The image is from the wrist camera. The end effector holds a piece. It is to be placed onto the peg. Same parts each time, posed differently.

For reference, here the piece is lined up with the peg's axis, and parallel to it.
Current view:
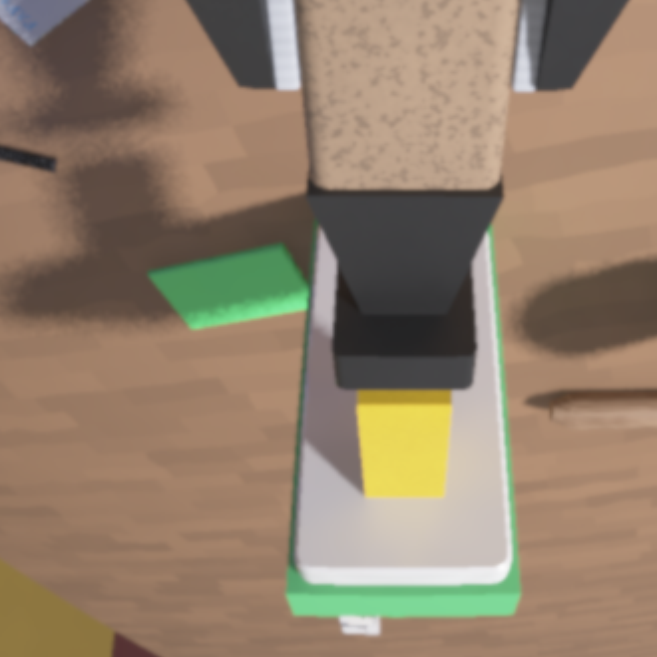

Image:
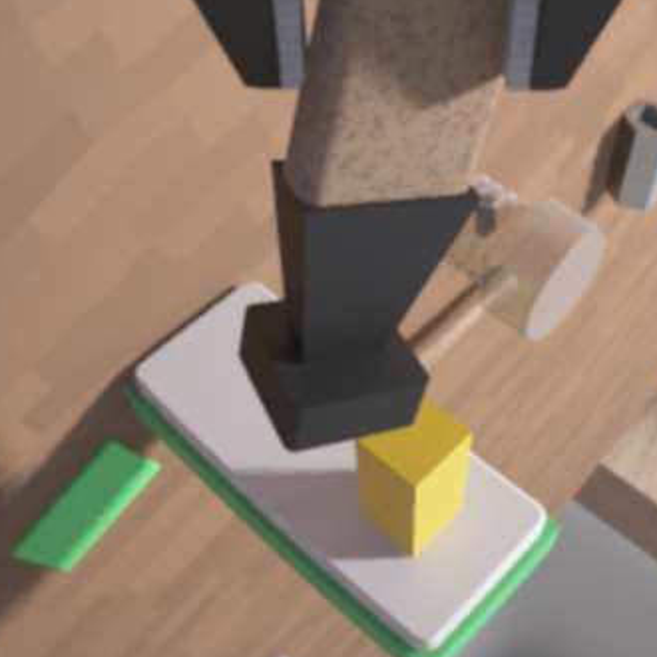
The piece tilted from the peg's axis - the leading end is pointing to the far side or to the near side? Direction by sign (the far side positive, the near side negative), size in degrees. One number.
-13

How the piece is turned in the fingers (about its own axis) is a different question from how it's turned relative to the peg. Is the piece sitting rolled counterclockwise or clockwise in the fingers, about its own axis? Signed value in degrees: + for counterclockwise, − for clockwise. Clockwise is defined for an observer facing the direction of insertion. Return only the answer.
28

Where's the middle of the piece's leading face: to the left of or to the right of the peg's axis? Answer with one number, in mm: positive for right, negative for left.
-13

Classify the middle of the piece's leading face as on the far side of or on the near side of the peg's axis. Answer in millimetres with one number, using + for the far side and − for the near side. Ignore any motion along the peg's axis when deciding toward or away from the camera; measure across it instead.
-8

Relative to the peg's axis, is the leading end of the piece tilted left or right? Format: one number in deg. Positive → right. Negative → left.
-14

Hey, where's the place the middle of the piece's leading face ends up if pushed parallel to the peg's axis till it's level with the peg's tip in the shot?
(337, 479)

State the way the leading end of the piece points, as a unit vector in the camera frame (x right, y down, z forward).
[-0.26, 0.80, 0.54]

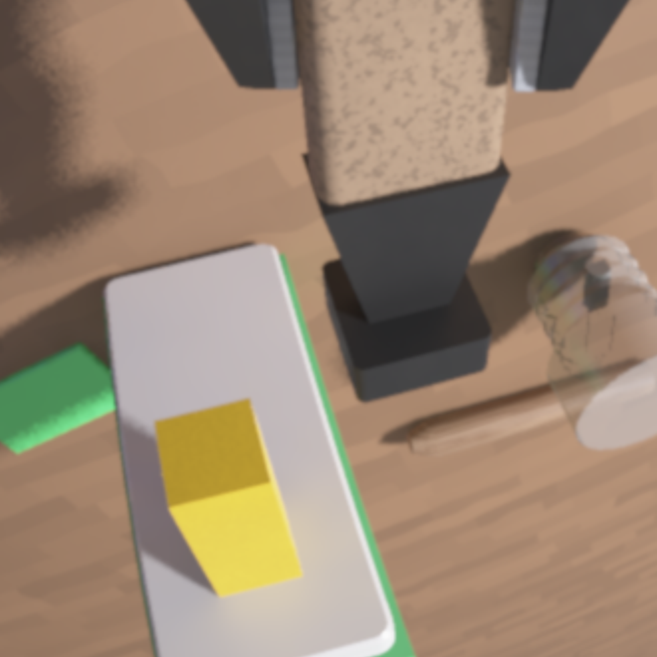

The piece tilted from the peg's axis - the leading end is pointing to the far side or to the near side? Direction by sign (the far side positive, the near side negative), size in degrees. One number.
3

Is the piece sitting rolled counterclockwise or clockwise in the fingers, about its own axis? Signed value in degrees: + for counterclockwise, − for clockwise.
17

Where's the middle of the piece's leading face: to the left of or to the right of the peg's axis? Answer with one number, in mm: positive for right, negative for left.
30

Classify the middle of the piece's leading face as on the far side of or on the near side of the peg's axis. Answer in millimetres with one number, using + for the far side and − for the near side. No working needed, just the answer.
13

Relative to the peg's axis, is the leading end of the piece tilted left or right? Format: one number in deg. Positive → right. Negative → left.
-1

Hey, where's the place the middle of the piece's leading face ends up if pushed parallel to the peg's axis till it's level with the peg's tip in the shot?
(404, 337)

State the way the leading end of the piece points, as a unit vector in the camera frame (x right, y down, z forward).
[-0.04, 0.67, 0.75]

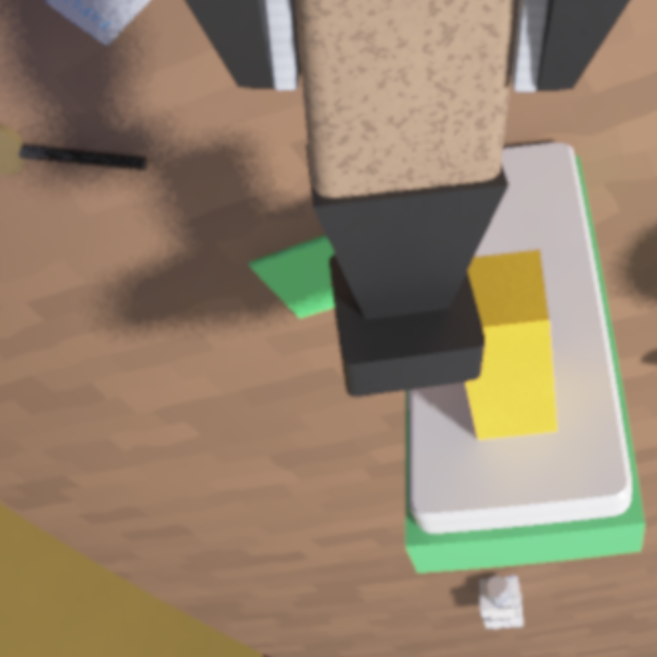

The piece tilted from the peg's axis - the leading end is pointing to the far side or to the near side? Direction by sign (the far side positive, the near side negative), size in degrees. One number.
3

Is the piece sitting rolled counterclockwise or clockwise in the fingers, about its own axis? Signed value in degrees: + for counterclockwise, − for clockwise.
9

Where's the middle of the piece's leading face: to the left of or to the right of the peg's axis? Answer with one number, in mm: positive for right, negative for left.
-15

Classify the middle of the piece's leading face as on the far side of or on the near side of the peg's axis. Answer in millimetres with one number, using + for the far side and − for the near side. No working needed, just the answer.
-6

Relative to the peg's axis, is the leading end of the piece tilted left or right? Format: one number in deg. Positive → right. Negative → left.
-10

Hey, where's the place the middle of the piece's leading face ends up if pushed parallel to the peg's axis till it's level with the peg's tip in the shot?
(407, 343)

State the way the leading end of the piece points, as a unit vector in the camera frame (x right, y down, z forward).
[-0.04, 0.67, 0.75]

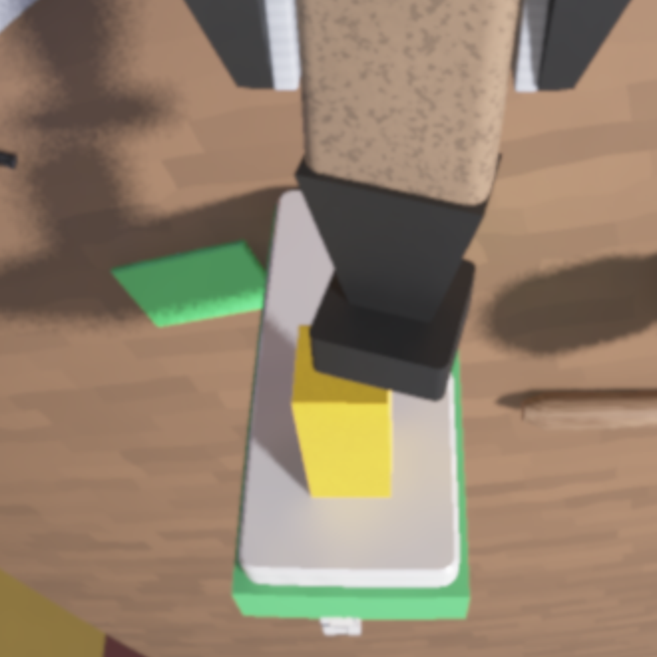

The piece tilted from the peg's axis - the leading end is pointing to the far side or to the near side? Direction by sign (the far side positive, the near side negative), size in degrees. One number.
0

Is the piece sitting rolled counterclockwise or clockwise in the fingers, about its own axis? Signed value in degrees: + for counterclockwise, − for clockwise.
-15

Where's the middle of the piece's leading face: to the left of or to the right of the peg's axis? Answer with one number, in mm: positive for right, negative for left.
8

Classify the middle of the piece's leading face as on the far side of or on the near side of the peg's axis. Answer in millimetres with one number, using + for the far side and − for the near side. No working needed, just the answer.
1

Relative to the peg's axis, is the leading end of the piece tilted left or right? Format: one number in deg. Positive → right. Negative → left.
-2

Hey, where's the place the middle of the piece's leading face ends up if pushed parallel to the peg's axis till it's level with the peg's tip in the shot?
(394, 356)

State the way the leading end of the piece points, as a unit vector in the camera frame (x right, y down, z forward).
[-0.06, 0.66, 0.74]
